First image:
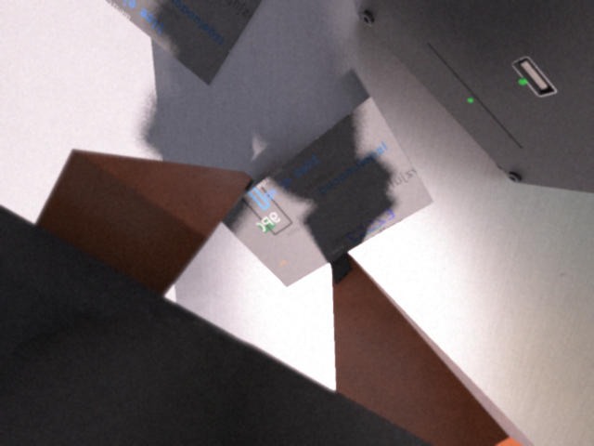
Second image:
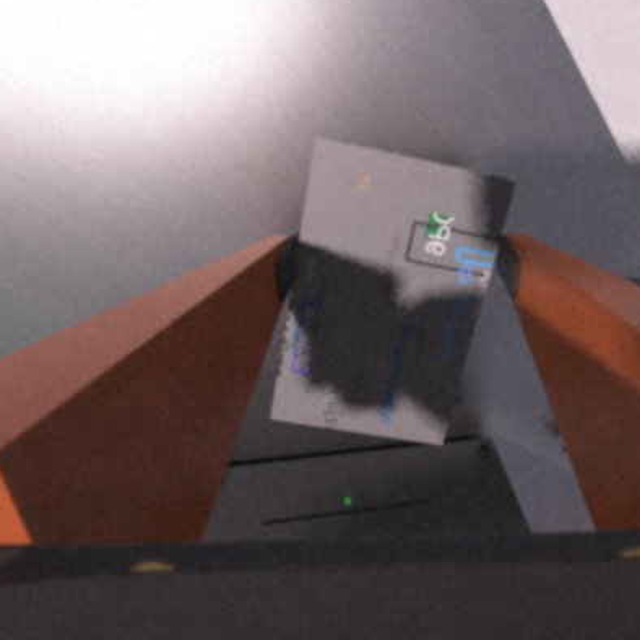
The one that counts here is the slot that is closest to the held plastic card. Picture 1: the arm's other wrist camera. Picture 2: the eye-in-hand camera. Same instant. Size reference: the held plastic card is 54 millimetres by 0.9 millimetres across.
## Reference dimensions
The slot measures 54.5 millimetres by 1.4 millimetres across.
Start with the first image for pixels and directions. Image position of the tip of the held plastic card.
[404, 153]
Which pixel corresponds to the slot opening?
[476, 97]
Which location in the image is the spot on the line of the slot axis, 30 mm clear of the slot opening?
[414, 158]
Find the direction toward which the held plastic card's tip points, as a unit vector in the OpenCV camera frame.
[0.79, -0.54, -0.29]
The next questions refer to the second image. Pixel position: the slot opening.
[348, 511]
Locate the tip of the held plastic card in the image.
[357, 431]
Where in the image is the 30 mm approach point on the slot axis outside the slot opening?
[347, 444]
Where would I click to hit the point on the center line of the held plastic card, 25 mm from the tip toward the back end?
[373, 361]
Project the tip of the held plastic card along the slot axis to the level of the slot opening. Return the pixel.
[357, 498]
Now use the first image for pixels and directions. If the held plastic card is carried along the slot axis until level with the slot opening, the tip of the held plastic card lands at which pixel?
[464, 93]
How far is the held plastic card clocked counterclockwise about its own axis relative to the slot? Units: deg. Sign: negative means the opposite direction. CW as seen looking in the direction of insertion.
-8
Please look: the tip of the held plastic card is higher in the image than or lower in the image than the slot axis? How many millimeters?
higher, 4 mm
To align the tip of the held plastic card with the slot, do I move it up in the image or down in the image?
down
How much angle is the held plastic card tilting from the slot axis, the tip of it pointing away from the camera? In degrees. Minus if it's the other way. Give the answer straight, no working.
-3
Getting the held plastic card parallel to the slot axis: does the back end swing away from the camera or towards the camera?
towards
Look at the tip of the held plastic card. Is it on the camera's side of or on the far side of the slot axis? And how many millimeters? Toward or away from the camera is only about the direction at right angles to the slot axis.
far side, 3 mm
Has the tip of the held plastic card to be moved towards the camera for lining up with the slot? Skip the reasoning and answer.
yes
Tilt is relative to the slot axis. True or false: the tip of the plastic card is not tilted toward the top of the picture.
True
